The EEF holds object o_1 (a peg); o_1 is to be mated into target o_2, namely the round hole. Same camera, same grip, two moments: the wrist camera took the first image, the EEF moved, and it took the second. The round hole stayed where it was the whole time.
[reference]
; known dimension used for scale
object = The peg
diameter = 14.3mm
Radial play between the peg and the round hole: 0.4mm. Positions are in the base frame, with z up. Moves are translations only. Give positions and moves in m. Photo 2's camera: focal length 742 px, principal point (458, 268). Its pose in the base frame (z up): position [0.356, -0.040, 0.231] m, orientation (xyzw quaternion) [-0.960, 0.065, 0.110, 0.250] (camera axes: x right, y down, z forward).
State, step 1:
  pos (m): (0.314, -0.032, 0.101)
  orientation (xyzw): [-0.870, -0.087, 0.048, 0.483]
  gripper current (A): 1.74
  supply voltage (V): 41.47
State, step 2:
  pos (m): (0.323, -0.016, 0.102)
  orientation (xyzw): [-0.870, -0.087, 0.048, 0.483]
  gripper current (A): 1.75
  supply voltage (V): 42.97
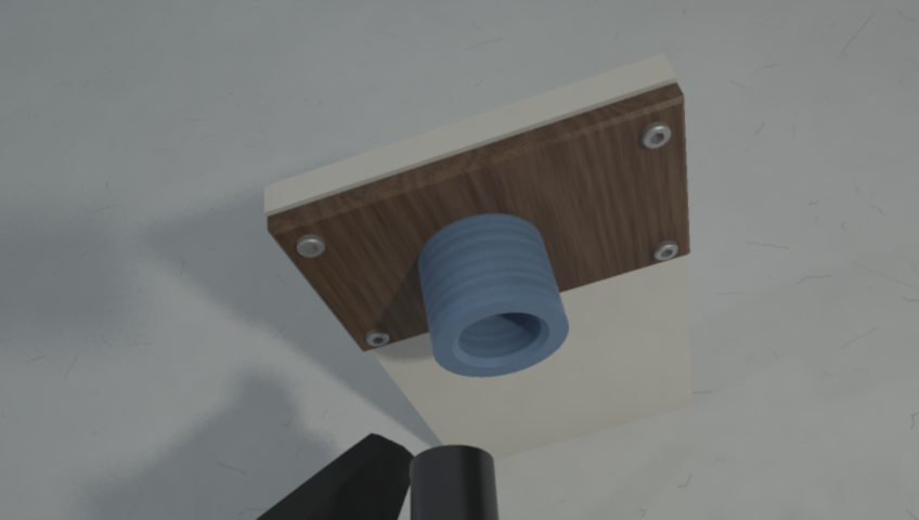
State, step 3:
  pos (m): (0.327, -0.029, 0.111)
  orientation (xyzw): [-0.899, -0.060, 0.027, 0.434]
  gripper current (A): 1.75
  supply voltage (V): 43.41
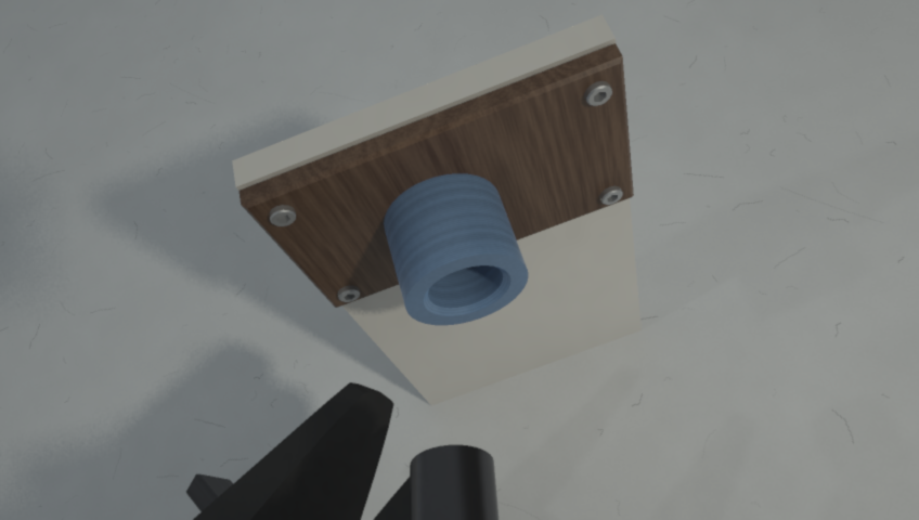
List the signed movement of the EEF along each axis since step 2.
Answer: (0.004, -0.013, 0.009)

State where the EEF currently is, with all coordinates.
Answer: (0.327, -0.029, 0.111)

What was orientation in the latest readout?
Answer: [-0.899, -0.060, 0.027, 0.434]
